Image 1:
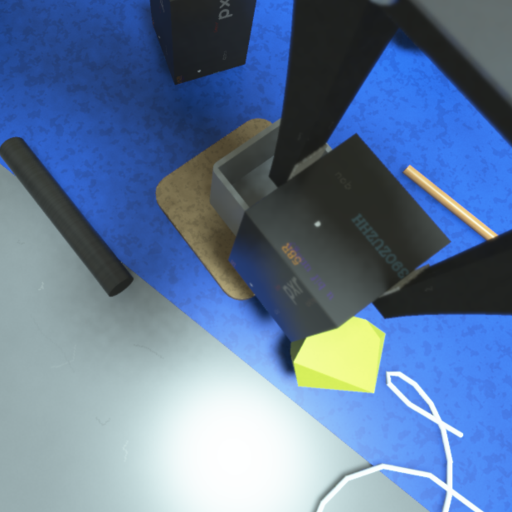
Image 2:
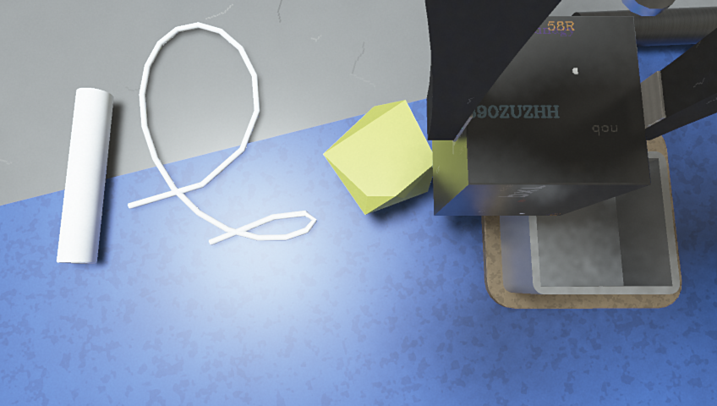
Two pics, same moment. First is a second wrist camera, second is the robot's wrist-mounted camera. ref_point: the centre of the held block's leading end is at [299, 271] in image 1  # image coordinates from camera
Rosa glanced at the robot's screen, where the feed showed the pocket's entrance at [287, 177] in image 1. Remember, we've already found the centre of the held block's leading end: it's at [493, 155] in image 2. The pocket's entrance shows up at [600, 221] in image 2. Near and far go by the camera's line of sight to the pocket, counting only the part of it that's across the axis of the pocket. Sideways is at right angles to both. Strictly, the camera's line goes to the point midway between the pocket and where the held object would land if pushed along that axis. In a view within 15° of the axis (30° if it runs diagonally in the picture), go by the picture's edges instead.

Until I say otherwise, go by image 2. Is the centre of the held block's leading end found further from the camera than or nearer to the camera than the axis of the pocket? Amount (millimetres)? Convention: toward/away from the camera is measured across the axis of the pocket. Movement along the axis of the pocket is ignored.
20.4 mm nearer
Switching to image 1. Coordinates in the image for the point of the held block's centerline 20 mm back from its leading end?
[314, 256]
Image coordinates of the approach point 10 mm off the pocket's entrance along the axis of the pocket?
[293, 165]
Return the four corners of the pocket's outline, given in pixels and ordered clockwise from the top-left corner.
[217, 167], [295, 114], [358, 188], [279, 245]
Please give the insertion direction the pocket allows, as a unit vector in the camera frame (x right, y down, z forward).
[0.00, 0.17, 0.99]
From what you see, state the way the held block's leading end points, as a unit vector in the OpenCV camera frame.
[0.00, 0.17, 0.99]
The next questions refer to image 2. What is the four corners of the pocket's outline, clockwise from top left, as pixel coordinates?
[532, 158], [658, 158], [672, 286], [540, 286]
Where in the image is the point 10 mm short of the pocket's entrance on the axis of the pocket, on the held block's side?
[617, 216]
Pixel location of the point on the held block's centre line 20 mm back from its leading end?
[513, 136]
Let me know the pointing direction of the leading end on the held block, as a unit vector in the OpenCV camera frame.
[0.00, 0.17, 0.99]
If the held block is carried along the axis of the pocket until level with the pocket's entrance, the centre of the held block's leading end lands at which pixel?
[492, 156]
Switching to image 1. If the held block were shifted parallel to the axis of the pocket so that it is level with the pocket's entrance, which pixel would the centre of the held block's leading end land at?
[298, 271]
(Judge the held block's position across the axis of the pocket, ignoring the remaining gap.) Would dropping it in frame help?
No
